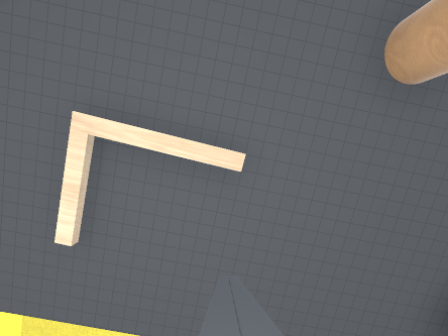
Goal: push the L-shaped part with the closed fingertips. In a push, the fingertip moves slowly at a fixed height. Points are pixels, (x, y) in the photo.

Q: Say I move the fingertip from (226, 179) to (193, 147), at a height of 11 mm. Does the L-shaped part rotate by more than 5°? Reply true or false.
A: true
